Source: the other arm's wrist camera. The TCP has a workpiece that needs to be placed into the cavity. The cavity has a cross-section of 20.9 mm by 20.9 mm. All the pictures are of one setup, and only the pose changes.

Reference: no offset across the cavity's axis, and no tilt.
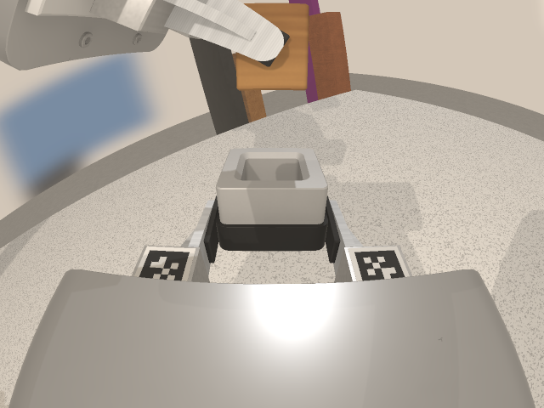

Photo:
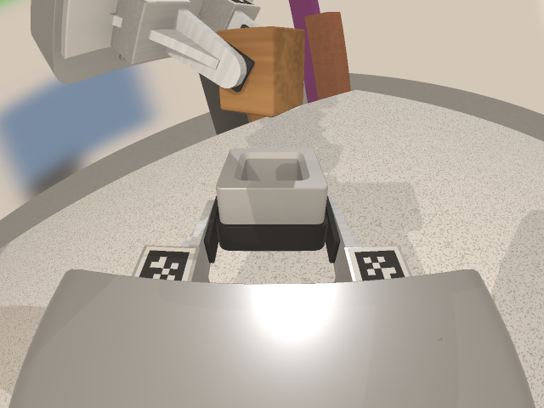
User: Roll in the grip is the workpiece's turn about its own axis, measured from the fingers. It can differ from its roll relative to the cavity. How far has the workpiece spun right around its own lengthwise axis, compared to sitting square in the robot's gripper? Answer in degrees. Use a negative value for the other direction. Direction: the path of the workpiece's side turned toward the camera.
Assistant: 0
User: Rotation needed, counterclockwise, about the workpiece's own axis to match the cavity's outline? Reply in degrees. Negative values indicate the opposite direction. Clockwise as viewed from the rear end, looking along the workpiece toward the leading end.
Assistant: +32
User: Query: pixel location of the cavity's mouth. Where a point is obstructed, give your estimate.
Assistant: [271, 164]
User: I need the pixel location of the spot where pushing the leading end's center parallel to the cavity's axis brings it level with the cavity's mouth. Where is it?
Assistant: [263, 164]

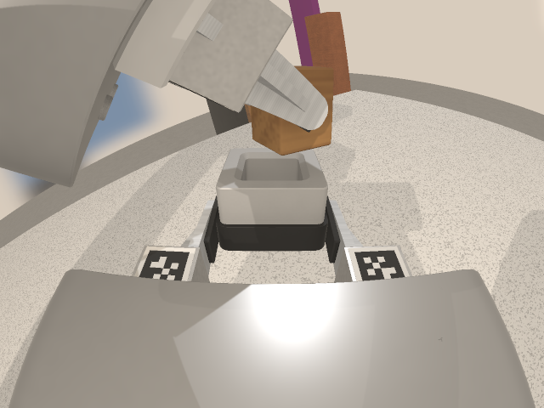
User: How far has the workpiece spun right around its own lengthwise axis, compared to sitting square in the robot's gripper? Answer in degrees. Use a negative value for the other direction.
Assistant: 0
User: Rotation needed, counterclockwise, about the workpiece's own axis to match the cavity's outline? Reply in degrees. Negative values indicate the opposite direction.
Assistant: -30
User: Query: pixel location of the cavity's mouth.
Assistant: [271, 164]
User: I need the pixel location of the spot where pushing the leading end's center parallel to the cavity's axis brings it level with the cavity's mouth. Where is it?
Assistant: [290, 164]

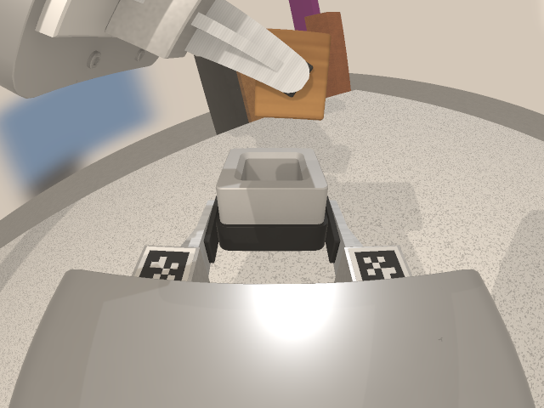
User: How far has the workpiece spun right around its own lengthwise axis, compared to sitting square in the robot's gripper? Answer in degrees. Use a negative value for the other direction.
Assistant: -3
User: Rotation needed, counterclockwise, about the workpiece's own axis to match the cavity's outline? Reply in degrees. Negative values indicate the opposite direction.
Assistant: -2
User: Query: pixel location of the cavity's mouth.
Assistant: [271, 164]
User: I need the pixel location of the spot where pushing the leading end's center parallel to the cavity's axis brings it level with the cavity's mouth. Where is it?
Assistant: [285, 166]

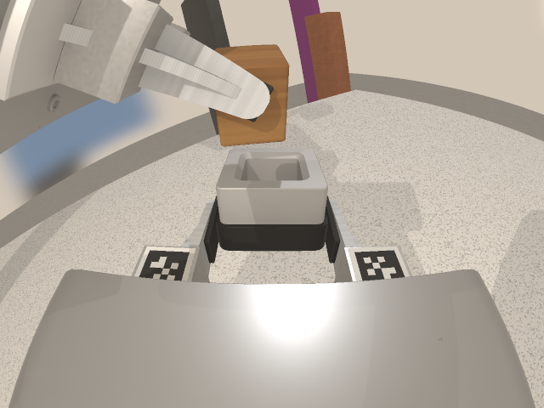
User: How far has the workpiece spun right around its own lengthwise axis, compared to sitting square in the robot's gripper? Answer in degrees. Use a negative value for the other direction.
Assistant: -4
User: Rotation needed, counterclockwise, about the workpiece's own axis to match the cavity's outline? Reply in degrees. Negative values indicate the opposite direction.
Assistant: -8
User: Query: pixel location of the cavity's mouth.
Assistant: [271, 164]
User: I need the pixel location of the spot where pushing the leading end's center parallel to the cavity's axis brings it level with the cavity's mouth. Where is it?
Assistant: [252, 164]

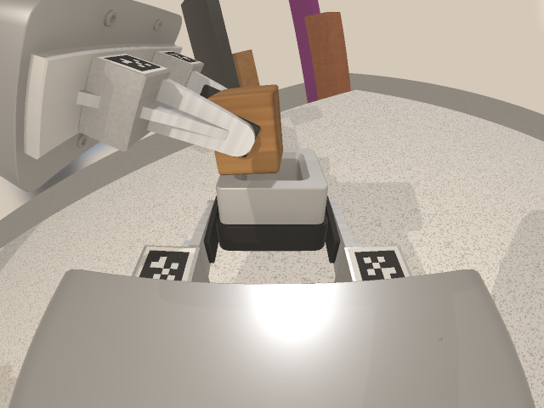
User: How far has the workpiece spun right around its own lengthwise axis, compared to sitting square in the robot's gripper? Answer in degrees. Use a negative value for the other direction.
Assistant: -7
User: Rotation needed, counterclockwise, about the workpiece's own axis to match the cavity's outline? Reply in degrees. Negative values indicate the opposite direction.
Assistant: +7
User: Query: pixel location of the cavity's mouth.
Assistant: [271, 164]
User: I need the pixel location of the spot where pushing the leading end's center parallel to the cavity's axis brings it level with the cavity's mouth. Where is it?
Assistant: [253, 164]

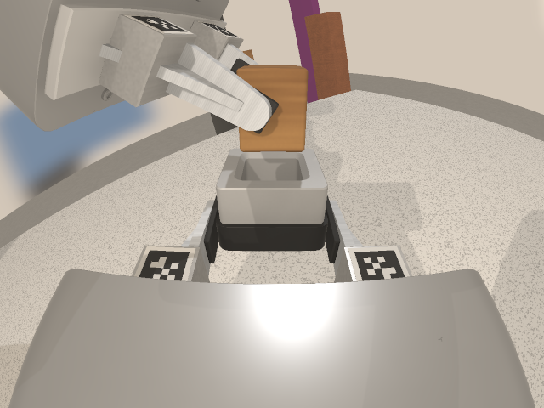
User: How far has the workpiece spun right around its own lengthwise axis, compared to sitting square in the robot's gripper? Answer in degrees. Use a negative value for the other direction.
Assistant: +13
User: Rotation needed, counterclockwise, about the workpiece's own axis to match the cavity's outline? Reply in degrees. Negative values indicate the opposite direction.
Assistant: 0
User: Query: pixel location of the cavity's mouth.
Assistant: [271, 164]
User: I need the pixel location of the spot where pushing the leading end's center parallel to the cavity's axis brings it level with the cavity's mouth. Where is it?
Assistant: [272, 164]

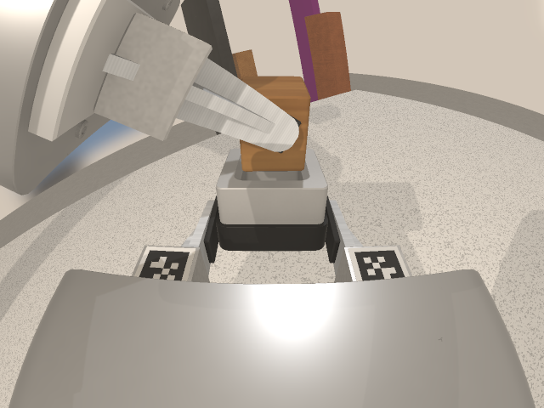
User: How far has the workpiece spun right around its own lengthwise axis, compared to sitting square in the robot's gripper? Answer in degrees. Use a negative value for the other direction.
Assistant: -13
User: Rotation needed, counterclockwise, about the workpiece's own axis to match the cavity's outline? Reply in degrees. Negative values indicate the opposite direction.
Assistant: -1
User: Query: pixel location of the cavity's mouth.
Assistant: [271, 164]
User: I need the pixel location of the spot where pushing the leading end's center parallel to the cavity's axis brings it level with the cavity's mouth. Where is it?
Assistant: [272, 164]
